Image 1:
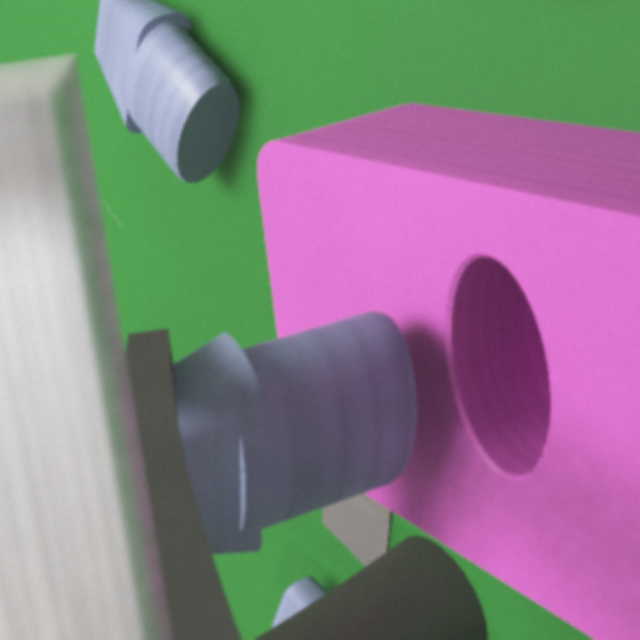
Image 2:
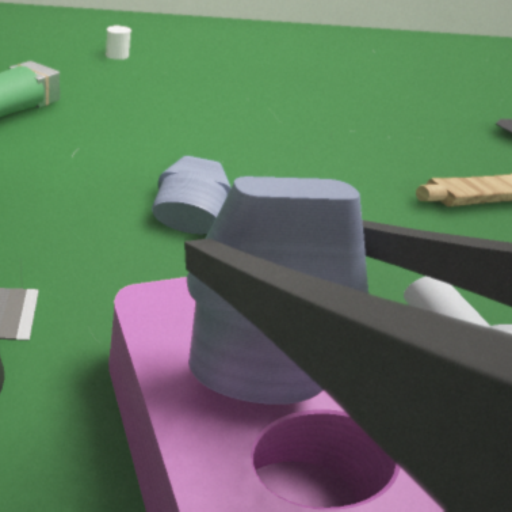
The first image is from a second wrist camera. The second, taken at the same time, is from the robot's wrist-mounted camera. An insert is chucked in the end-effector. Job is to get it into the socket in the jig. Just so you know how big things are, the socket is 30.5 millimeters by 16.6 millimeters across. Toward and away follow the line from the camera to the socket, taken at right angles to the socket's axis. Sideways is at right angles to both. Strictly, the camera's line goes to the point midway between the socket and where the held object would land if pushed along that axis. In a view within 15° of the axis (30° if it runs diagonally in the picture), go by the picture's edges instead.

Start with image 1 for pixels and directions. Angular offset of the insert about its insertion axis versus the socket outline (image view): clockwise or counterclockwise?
clockwise
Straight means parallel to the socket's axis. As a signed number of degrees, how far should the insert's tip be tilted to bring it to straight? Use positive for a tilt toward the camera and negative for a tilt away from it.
-8°
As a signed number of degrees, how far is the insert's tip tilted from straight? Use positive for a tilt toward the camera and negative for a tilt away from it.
+8°
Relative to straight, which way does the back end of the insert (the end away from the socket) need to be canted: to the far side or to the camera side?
Camera side
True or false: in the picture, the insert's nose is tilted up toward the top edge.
False
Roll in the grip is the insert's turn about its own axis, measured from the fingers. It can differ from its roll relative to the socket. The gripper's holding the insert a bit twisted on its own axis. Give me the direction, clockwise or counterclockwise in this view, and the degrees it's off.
Clockwise, 17°
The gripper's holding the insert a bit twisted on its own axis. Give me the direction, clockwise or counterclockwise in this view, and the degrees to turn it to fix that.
Counterclockwise, 17°
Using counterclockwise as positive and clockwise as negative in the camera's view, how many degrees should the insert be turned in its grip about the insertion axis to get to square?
+17°
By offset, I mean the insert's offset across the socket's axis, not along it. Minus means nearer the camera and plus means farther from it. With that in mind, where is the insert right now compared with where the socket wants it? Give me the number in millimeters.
+17.5 mm
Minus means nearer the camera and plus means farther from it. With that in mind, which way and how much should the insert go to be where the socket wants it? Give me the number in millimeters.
-17.5 mm
